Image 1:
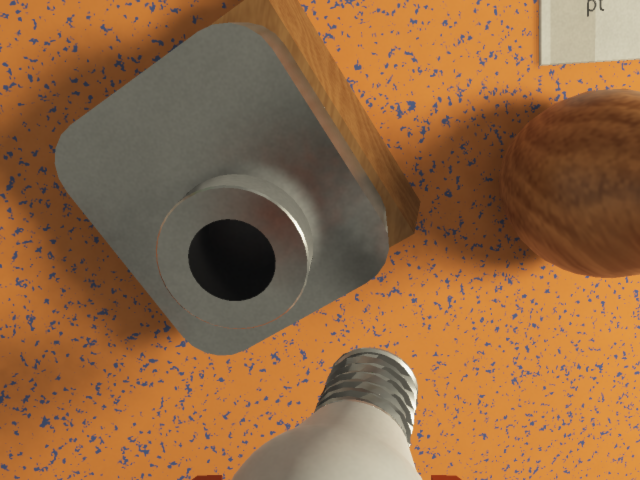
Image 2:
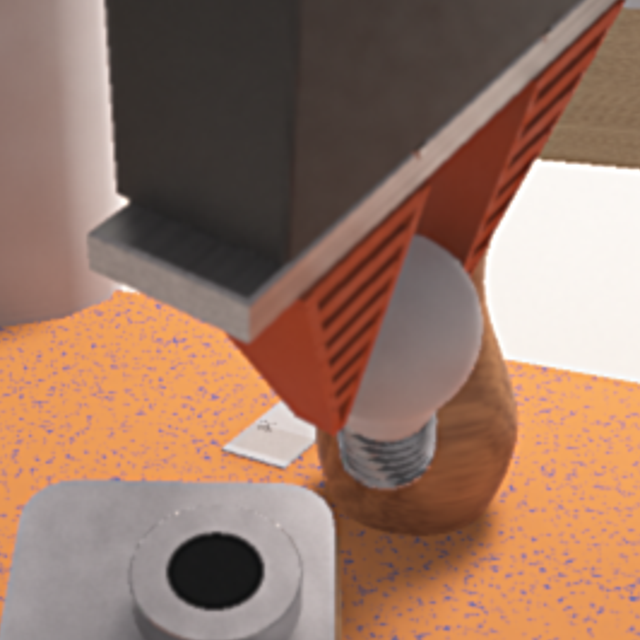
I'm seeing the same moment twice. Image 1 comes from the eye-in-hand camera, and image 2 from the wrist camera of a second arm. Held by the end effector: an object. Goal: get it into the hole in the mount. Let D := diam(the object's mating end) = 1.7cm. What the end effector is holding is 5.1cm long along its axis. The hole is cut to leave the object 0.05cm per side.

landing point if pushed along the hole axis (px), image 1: [373, 340]
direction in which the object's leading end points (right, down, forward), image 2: [0.14, 0.50, 0.86]
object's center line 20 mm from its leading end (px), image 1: [351, 458]
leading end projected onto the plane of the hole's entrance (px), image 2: [381, 509]
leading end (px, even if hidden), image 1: [374, 384]
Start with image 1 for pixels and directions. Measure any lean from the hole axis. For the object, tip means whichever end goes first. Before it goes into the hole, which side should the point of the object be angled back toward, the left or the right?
It should be angled back toward the left.
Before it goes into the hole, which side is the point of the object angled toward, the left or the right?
It's angled toward the right.
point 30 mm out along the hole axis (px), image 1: [190, 334]
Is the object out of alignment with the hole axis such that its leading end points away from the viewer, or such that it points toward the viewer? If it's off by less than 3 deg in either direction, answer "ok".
toward
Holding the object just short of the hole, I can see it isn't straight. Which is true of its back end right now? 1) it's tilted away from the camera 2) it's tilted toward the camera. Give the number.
1
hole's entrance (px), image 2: [215, 570]
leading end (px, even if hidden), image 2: [387, 451]
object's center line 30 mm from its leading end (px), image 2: [385, 350]
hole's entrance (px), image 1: [231, 261]
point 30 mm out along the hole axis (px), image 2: [209, 460]
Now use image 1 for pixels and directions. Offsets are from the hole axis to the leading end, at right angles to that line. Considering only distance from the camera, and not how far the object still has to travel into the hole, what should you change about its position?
Move it closer to the camera
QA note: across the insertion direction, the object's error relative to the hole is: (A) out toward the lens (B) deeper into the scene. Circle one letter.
B
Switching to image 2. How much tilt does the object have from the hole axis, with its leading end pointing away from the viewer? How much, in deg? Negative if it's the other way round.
10
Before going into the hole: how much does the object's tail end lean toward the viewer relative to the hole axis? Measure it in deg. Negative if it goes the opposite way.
10
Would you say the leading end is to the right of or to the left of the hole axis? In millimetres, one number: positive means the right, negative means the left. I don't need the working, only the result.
30.2
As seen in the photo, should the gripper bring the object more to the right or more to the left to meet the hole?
It should bring it more to the left.
